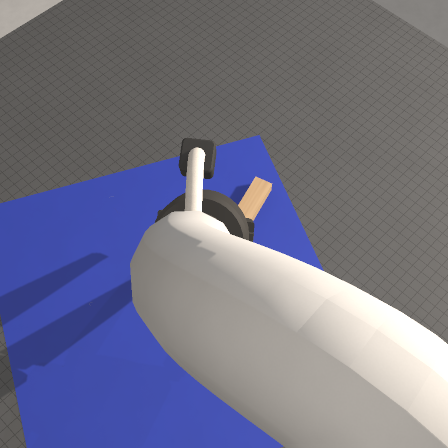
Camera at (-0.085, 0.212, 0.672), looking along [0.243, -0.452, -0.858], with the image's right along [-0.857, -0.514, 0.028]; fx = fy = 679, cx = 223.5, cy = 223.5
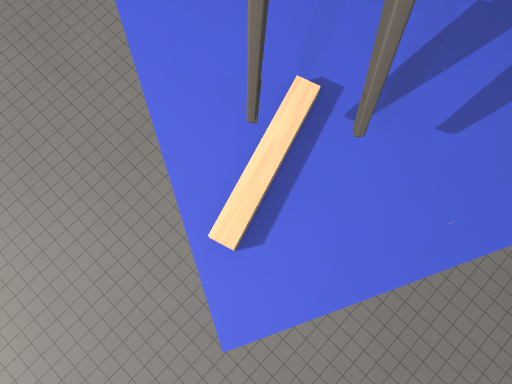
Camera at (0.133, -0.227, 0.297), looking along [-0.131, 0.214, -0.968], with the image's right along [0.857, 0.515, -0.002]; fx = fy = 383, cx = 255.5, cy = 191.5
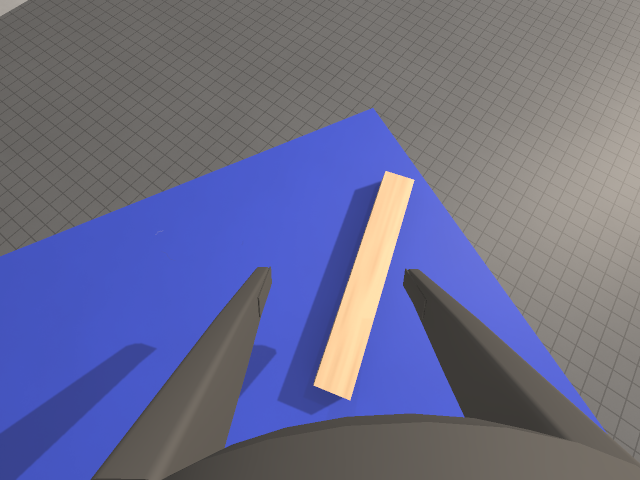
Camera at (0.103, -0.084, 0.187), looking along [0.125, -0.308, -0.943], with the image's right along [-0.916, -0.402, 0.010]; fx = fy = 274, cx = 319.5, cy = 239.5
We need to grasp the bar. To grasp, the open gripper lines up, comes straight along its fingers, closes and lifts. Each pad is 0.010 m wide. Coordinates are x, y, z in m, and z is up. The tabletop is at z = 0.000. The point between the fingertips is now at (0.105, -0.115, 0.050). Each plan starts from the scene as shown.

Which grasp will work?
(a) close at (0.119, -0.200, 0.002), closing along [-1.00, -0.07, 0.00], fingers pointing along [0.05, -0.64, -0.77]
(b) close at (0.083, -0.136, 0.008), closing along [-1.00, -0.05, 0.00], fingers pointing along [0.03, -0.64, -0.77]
(b)
